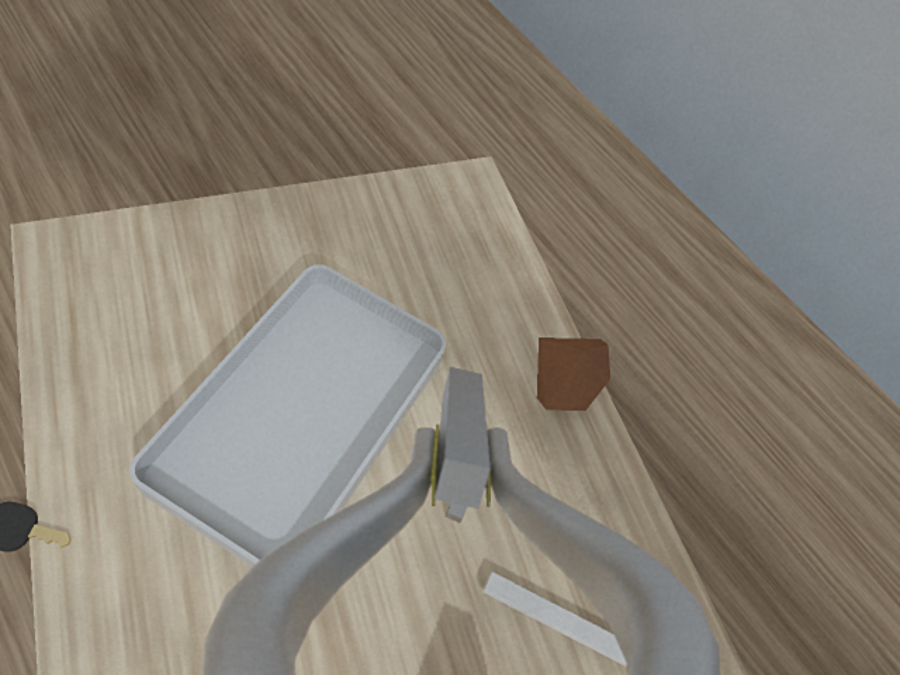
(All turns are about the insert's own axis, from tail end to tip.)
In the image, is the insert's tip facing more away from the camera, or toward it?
away
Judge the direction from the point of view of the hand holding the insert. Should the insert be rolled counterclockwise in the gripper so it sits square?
yes
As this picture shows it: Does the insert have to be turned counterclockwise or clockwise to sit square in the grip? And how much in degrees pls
counterclockwise, 13°
